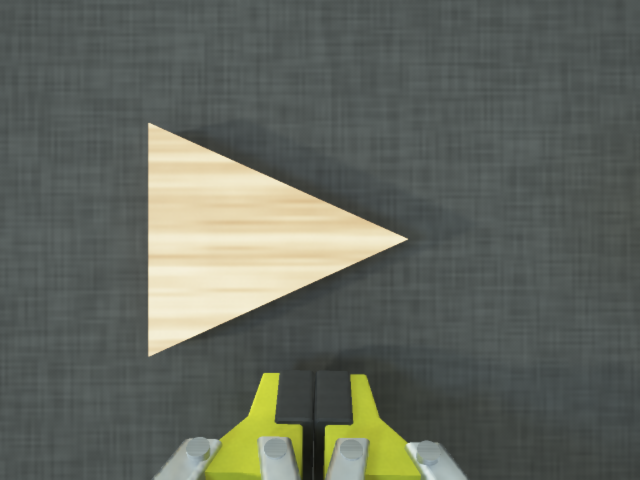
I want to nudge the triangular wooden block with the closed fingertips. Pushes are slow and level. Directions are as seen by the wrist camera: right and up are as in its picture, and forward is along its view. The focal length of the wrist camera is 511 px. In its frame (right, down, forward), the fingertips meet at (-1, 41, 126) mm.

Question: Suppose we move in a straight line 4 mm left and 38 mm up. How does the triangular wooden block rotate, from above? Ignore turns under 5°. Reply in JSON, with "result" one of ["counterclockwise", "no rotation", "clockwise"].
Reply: {"result": "counterclockwise"}
